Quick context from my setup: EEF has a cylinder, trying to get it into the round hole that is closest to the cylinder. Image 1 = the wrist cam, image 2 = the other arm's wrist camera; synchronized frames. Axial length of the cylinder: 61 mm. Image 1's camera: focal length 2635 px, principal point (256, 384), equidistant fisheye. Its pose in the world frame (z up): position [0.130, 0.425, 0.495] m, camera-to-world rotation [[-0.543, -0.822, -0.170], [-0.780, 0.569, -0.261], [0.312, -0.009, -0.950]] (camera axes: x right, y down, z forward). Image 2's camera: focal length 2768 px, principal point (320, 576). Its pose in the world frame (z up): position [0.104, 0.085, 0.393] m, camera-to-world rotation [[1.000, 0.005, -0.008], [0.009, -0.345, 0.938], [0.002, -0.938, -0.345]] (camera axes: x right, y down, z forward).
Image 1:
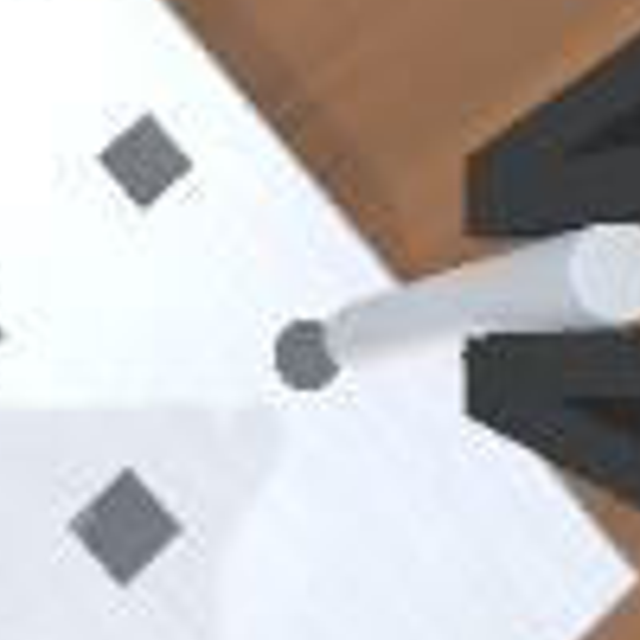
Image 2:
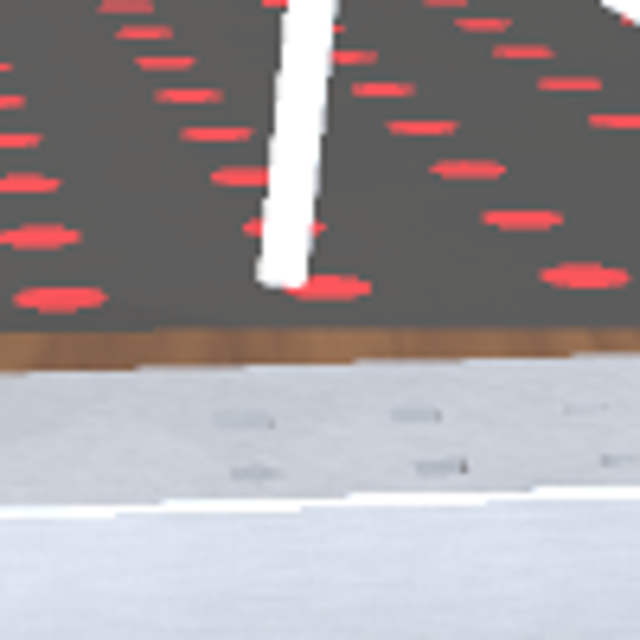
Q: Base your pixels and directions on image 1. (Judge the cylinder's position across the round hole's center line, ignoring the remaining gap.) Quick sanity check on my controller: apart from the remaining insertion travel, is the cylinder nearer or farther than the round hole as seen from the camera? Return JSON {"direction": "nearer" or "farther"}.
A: {"direction": "nearer"}

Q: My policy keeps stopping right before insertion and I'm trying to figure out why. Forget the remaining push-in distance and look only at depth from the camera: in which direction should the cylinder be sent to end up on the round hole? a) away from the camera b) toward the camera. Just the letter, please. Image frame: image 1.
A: a

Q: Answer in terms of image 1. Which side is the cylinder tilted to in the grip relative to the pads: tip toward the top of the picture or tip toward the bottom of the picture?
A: down

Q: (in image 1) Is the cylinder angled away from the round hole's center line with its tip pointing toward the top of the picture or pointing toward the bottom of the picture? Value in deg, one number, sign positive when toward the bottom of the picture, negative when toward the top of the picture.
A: 2.1

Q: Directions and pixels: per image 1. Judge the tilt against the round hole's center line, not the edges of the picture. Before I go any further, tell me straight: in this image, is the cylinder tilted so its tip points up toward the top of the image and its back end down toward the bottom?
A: No

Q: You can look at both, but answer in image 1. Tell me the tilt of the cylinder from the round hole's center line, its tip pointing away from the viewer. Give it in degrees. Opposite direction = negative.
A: 8.4

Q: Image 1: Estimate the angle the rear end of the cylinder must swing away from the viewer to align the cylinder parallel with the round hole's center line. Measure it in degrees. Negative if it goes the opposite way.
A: 8.4

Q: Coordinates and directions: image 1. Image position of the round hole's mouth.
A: (308, 355)

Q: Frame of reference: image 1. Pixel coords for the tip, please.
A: (358, 337)

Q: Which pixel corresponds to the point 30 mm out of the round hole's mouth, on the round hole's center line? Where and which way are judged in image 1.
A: (455, 346)

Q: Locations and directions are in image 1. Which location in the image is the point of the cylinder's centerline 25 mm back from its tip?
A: (443, 315)

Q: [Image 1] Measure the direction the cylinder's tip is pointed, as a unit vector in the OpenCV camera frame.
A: [-0.17, 0.04, 0.99]

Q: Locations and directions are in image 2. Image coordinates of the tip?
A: (281, 282)

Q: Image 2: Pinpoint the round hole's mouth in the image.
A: (257, 473)

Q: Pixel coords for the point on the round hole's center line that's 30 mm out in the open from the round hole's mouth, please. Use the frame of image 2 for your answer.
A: (256, 197)

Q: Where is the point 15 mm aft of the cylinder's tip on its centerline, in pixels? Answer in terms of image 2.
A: (297, 139)

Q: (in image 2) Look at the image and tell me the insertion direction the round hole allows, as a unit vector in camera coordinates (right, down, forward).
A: [0.00, 0.94, 0.35]

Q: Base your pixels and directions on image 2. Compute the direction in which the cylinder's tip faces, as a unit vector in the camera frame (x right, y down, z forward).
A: [-0.11, 0.96, 0.24]

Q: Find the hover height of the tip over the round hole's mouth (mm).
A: 20.4 mm

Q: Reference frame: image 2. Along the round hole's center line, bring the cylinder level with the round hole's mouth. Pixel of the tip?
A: (282, 466)

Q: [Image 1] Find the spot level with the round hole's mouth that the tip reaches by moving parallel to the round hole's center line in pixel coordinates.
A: (267, 344)
